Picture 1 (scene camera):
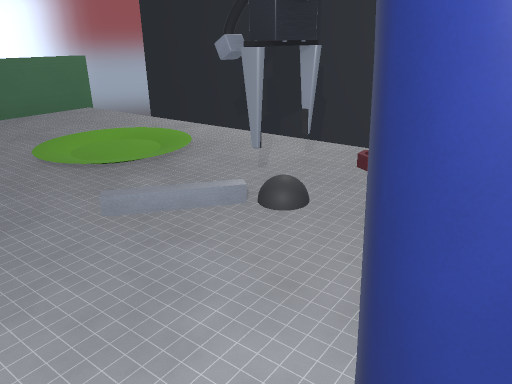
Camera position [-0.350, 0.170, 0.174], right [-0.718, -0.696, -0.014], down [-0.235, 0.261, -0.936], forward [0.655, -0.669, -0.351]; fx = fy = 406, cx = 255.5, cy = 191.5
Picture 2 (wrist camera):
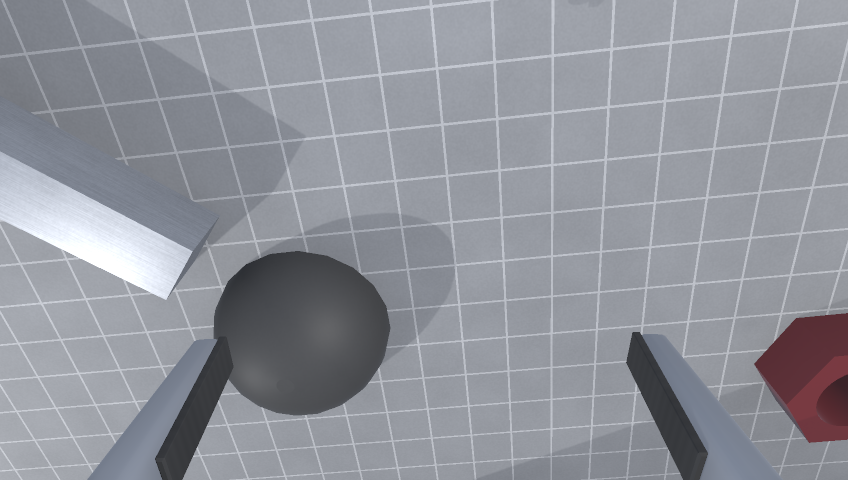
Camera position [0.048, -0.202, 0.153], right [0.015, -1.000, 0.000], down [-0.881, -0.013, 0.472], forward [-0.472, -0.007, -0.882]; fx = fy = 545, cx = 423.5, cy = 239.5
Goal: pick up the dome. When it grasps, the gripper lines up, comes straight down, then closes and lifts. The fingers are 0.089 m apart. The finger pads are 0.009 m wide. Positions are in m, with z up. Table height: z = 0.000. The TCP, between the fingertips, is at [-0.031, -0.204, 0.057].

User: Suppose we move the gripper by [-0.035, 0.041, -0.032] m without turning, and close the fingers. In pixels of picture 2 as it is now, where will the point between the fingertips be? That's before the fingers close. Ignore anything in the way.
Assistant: [292, 368]

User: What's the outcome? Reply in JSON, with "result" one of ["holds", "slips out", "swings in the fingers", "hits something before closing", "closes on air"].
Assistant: {"result": "slips out"}
